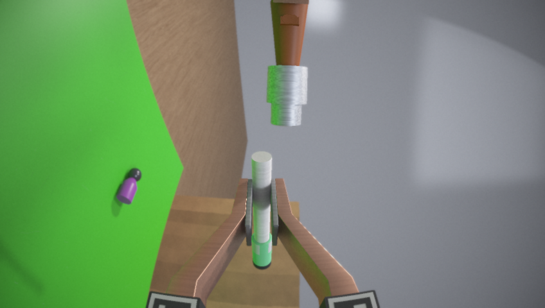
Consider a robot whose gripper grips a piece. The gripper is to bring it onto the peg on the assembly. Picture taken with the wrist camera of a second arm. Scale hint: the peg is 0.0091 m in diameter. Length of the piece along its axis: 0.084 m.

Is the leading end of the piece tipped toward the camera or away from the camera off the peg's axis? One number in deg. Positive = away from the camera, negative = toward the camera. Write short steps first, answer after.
If it were straight, the piece would be seen about 65° from end-on
It's seen about 80° from end-on
Its rear end leans 80 - 65 = 15° away from the camera, so its leading end points toward the camera
Answer: -15
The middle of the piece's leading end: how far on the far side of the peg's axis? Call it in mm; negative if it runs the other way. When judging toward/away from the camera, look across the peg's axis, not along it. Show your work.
Leading end at [285, 123], peg at [261, 156]
Gap along the axis ≈ 12.6 mm
Pushed straight on, it lands at [284, 147]
Its miss has a component of 9.6 px away from the camera
Scale that way ≈ 1.14 px/mm
Offset = 9.6 / 1.14 = 8.4 mm
Answer: +8.4
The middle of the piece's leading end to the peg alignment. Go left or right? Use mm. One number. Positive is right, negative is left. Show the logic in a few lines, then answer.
Leading end at [285, 123], peg at [261, 156]
Gap along the axis ≈ 12.6 mm
Pushed straight on, it lands at [284, 147]
Its miss has a component of 22.2 px right
Scale that way ≈ 2.16 px/mm
Offset = 22.2 / 2.16 = 10.3 mm
Answer: -10.3
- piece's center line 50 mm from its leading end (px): [289, 14]
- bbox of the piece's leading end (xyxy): [270, 121, 300, 126]
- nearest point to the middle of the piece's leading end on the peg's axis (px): [261, 131]
